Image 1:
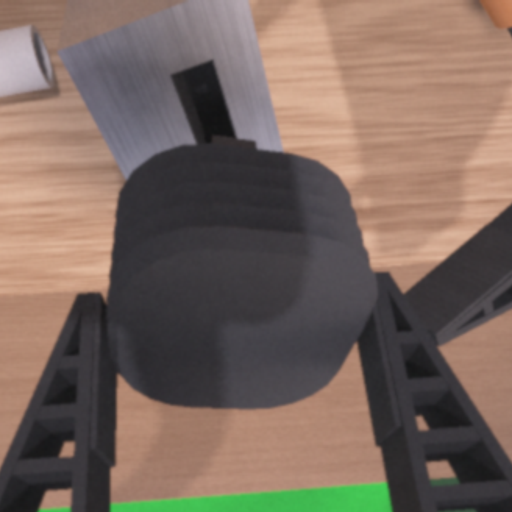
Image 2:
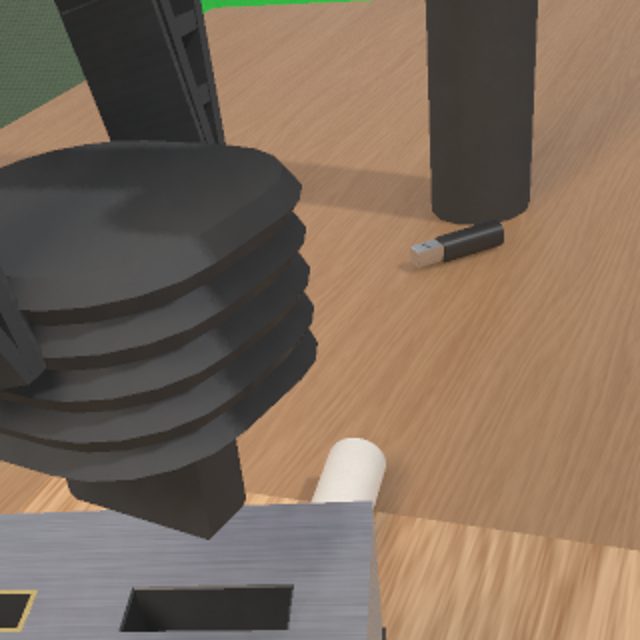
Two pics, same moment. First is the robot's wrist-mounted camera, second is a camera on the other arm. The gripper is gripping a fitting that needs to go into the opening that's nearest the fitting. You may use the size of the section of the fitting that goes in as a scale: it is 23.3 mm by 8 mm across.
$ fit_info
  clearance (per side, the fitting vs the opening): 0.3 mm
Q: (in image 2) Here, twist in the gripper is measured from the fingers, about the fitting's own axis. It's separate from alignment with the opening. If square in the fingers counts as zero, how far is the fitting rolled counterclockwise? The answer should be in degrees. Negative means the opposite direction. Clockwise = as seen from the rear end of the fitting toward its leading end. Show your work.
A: Across its leading end, its midline runs from [139, 518] to [174, 486]
Square in the fingers, that would run from [144, 519] to [169, 485]
So it's rolled about 11° clockwise
Answer: -11
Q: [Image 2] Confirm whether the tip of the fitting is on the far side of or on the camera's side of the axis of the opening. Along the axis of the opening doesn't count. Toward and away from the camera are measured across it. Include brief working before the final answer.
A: Image 2: leading end at [157, 502], opening at [207, 607]
Image 1: leading end at [224, 189], opening at [210, 123]
Let g be the gap along the axis, d the offset away from image 2's camera, and s the offset to the right in image 2
s ≈ -3.0 mm
In image 2 it looks 14.9 mm out along the axis: 0.73 g + 0.69 d + 0.01 s = 14.9
In image 1 it looks 0.9 mm across the axis (right is positive): -0.87 d - 0.5 s = 0.9
Solving: g = 19.8 mm, d = 0.7 mm
Answer: Far side
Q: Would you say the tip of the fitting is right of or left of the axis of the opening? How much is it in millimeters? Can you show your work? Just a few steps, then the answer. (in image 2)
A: Leading end at [157, 502], opening at [207, 607]
Gap along the axis ≈ 19.9 mm
Pushed straight in, it lands at [186, 609]
Its miss has a component of 20.8 px left
Scale that way ≈ 6.93 px/mm
Offset = 20.8 / 6.93 = 3.0 mm
Answer: Left, 3.0 mm
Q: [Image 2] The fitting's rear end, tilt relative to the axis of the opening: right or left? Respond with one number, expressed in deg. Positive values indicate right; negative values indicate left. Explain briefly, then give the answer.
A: Leading end at [157, 502]
30 mm back along its center line: [105, 287]
If it were straight, that would be at [101, 291]
The difference has a component of 5.2 px right
At about 9.04 px/mm, that's 5.2 / 9.04 = 0.6 mm
Its rear end leans asin(0.6 / 30) = 1° that way, so its leading end points left
Answer: +1
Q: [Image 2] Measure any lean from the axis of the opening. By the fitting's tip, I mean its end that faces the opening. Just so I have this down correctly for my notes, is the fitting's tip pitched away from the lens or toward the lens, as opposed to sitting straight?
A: Toward
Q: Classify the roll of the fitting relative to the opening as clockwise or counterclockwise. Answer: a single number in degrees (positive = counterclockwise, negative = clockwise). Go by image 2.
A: -26
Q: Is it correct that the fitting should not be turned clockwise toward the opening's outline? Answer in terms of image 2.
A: Yes
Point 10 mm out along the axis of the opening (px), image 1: [214, 148]
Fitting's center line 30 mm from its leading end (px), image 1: [234, 299]
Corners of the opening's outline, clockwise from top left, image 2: [134, 588], [291, 585], [286, 628], [121, 630]
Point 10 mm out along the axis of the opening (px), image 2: [194, 556]
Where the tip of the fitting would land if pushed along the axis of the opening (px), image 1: [216, 135]
